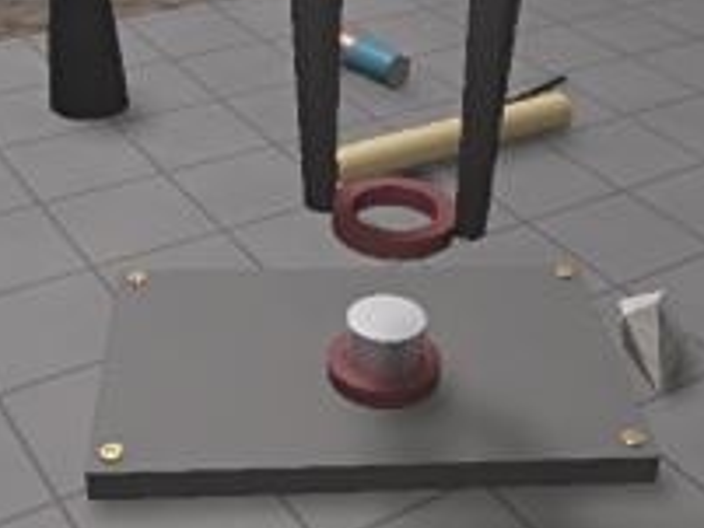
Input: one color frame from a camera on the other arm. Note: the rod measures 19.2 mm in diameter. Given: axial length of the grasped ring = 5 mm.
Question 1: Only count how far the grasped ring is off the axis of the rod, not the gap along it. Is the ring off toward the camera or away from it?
toward

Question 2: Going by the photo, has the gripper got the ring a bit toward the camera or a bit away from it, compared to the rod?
A bit toward the camera, 4.1 mm.

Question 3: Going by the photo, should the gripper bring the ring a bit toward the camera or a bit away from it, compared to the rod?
A bit away from the camera, 4.1 mm.
